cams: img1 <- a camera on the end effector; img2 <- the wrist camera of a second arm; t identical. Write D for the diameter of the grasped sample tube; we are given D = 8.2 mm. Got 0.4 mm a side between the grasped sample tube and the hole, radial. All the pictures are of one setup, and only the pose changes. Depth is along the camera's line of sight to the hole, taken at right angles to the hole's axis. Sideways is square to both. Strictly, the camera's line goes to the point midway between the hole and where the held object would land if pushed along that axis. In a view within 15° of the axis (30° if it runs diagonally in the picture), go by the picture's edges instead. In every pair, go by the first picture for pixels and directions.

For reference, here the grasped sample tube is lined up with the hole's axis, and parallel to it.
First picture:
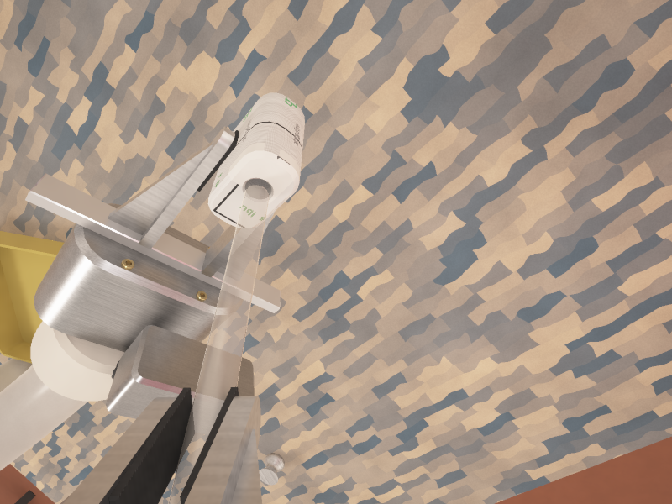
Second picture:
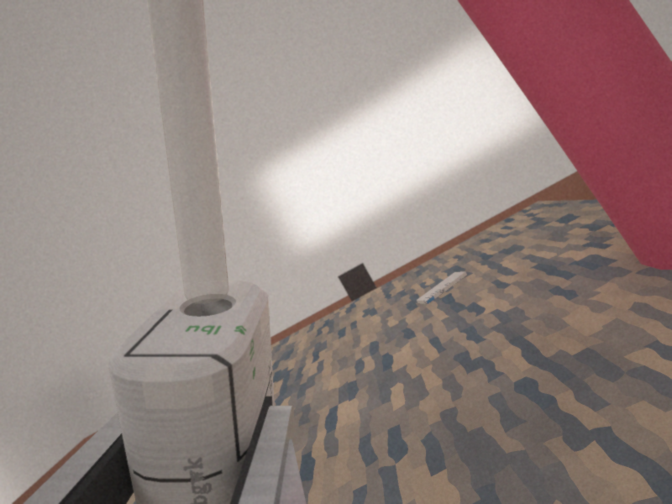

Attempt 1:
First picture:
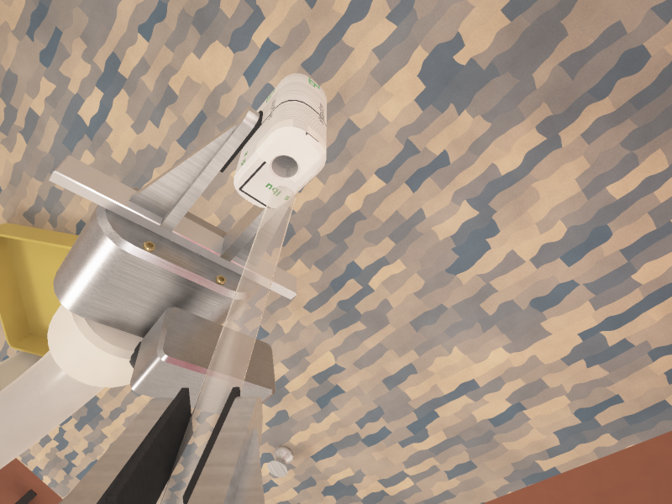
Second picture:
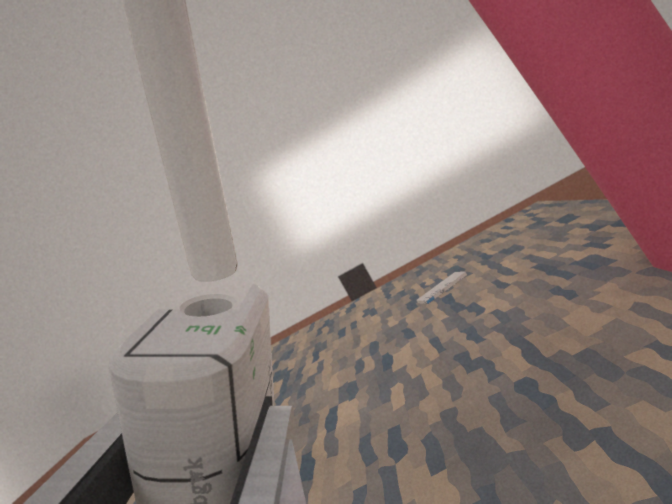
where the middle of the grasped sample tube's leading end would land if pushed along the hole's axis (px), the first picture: (285, 180)
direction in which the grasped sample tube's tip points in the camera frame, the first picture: [0.11, -0.73, 0.67]

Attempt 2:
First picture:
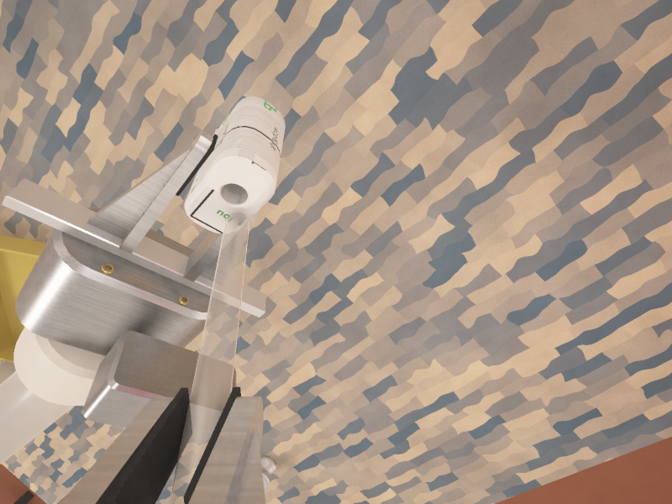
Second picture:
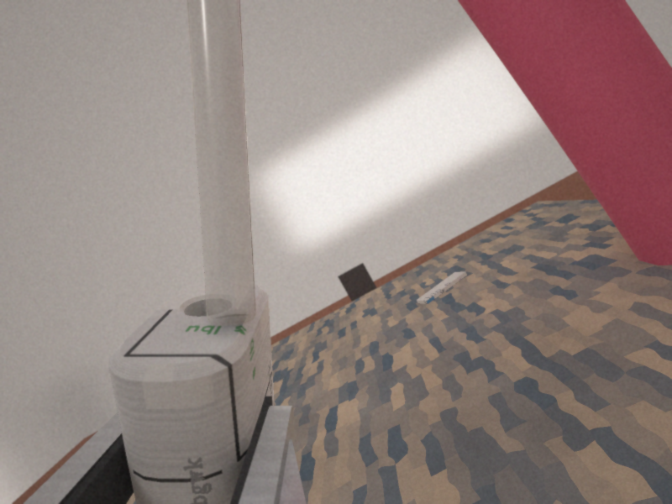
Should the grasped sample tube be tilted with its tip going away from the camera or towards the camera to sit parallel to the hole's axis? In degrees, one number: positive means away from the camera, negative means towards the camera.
-10.8
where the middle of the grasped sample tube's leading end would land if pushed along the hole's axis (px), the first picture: (238, 219)
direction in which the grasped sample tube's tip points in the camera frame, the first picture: [-0.12, -0.62, 0.78]

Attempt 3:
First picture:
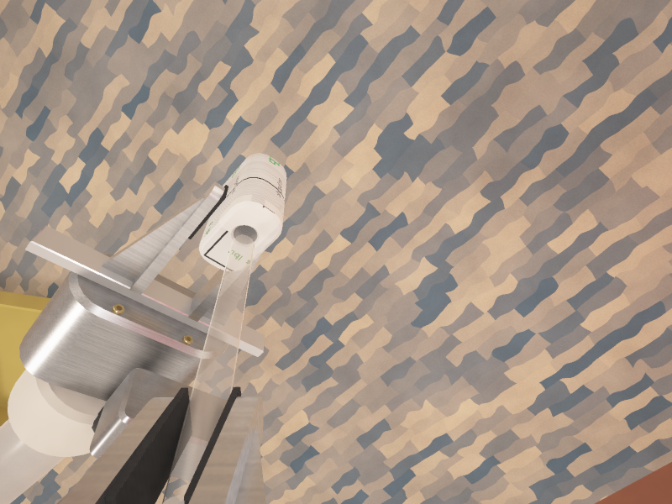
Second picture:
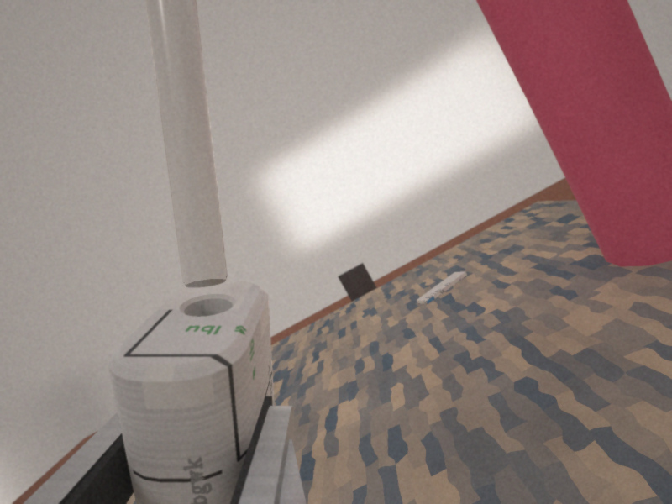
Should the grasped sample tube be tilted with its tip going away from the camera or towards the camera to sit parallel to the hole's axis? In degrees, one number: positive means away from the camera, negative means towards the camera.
-9.2
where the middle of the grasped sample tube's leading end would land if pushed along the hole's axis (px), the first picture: (245, 236)
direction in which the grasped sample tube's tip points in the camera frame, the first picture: [-0.11, -0.51, 0.86]

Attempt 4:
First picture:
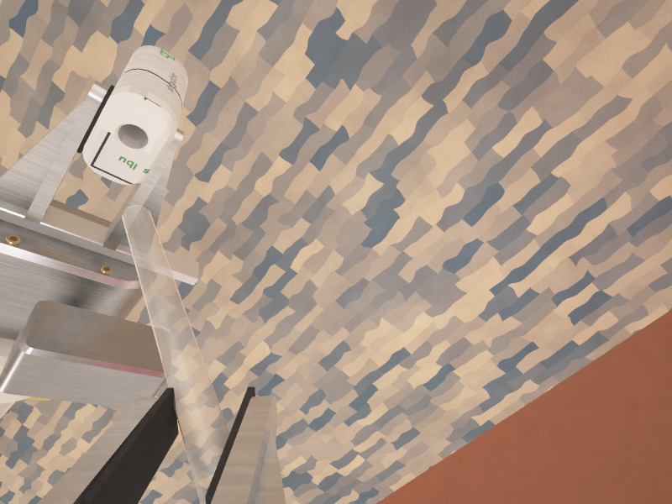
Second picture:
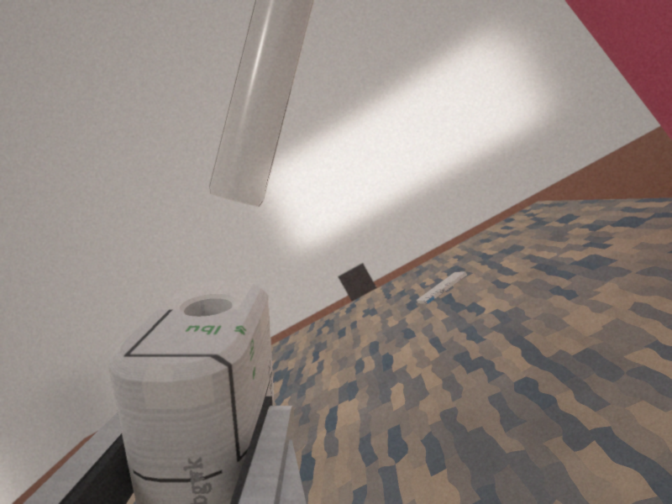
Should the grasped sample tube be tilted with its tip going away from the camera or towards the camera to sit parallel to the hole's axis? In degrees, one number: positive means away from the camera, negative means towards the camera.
-12.3
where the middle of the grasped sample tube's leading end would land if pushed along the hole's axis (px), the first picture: (148, 174)
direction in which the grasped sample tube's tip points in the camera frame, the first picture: [-0.50, -0.63, 0.59]
